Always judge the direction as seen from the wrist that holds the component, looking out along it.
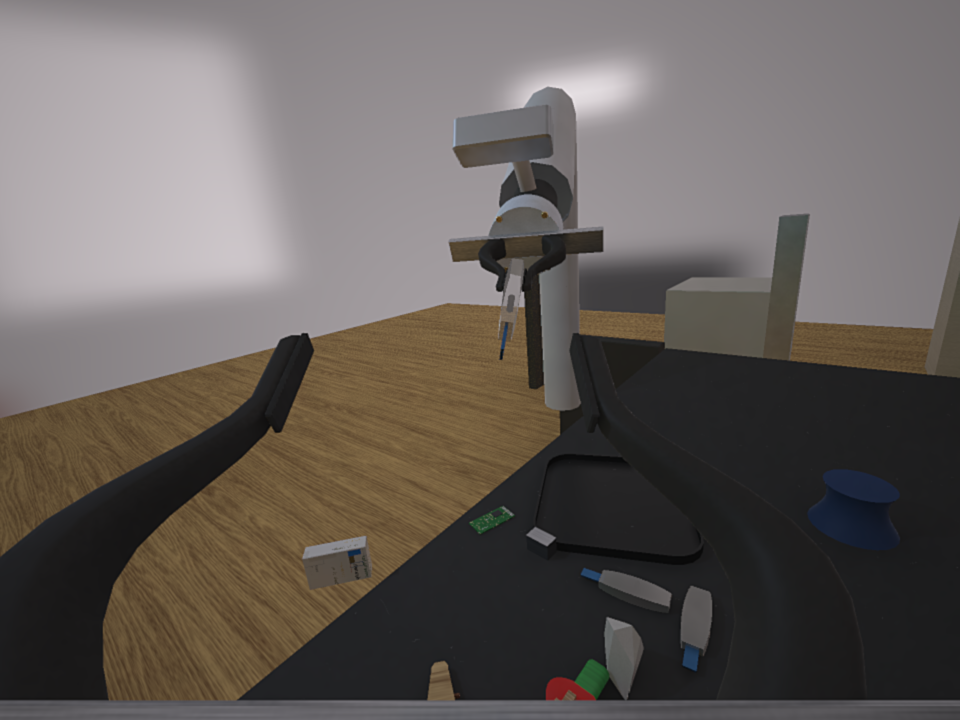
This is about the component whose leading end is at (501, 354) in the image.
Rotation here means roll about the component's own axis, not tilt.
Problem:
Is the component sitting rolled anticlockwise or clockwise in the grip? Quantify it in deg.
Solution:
14° anticlockwise
